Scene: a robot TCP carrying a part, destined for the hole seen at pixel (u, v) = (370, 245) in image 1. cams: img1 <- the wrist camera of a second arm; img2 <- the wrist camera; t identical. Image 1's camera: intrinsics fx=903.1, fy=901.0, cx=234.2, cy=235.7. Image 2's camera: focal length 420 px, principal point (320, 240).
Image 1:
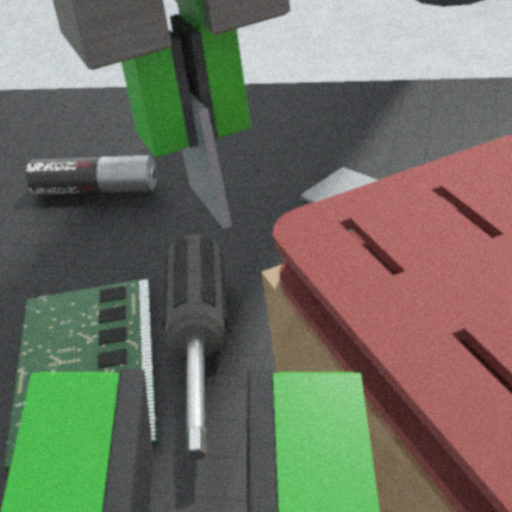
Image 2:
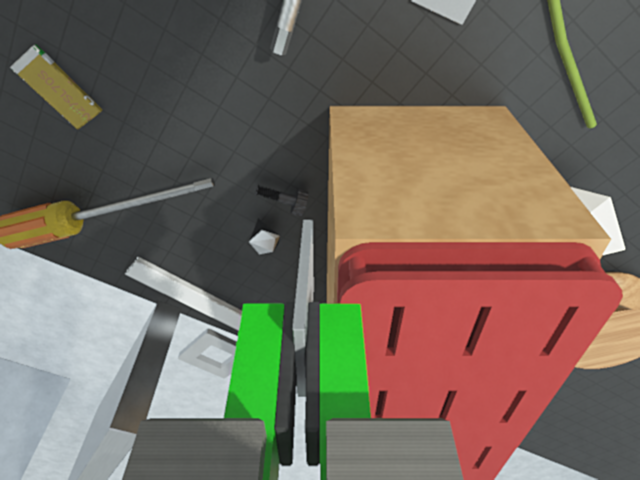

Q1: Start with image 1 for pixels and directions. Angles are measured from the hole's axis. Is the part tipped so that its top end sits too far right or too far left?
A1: left
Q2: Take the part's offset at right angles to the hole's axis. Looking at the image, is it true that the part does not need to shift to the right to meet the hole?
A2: No
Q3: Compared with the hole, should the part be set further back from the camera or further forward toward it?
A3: Further forward
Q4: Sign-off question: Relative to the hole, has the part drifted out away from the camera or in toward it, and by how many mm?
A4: Out away from the camera, 22.8 mm
